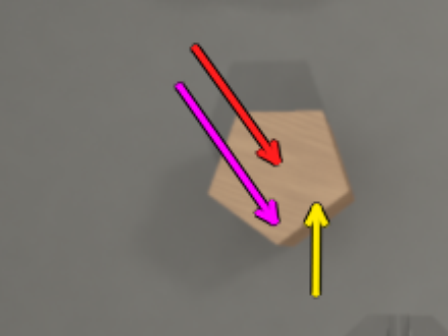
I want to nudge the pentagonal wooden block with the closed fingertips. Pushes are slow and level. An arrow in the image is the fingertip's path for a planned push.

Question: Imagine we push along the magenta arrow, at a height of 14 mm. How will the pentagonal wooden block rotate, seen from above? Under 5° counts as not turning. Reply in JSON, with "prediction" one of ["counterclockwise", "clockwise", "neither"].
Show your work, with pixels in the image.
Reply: The push goes from (179, 85) to (274, 221).
In the image, it goes mostly down.
The center of mass is at (287, 176).
The push's line passes left of the center of mass.
Pushing down, left of the center of mass, turns it counterclockwise.
Answer: {"prediction": "counterclockwise"}
